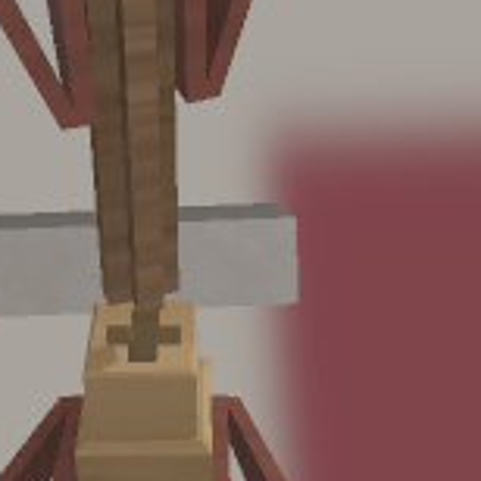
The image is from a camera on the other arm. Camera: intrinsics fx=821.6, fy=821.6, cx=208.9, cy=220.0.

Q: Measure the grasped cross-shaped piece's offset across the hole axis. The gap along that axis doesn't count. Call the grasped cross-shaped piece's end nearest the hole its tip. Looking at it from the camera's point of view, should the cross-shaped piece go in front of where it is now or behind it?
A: front

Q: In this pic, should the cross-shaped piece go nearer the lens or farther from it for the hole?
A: Nearer

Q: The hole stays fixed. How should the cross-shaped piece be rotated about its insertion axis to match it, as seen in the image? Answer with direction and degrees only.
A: clockwise 20 degrees

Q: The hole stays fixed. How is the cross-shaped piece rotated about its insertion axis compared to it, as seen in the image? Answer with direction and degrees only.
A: counterclockwise 20 degrees

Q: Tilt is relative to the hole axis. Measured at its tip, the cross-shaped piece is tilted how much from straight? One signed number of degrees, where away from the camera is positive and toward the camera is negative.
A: -3°
